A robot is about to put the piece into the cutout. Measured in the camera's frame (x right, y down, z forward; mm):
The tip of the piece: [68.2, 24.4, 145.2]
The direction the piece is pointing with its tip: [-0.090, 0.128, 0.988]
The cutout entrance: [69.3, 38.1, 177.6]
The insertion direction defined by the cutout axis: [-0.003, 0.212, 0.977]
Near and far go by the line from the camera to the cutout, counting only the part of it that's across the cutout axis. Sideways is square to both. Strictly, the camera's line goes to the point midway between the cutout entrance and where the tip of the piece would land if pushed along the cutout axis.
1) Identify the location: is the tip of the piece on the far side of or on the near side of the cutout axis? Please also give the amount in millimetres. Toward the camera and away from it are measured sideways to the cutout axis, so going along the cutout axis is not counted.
0.9 mm to the near side
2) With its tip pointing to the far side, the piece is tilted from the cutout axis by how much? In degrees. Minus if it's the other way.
-5
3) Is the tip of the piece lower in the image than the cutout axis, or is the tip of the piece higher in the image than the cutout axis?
higher
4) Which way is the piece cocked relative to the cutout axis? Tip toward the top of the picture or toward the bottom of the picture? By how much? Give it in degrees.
5° up
